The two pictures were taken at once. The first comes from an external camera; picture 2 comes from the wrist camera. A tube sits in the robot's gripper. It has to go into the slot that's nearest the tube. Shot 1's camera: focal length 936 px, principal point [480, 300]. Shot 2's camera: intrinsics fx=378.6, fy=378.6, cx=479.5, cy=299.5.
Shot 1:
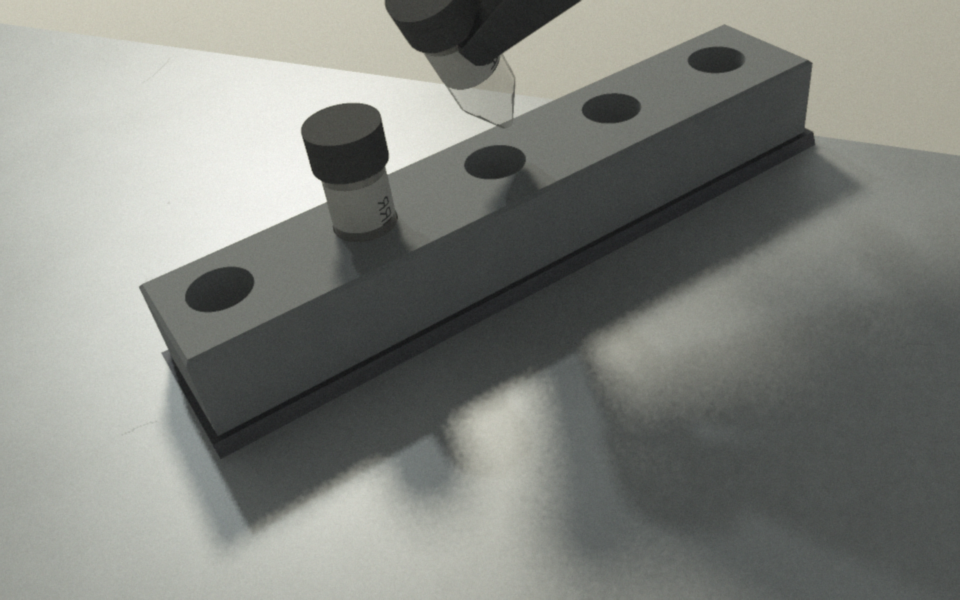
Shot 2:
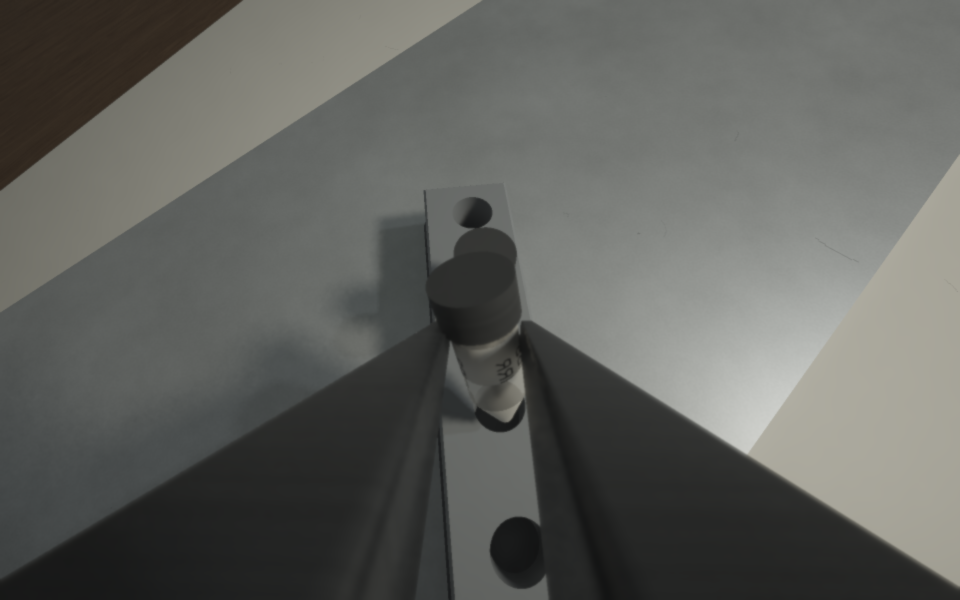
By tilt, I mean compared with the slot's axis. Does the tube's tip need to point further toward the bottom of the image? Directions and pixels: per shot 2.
No
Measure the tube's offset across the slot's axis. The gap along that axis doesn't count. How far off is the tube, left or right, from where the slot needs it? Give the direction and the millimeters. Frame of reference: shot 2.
1 mm right
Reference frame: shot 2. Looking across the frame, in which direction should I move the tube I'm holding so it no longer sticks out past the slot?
To the left.
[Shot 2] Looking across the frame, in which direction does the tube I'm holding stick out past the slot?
To the right.
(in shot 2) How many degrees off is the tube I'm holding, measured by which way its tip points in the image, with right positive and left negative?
11°
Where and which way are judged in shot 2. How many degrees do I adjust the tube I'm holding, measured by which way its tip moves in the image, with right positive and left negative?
-11°
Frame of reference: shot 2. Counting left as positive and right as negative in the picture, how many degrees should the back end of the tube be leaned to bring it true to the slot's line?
-11°
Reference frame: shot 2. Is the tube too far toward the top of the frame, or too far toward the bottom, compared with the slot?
Too far toward the bottom
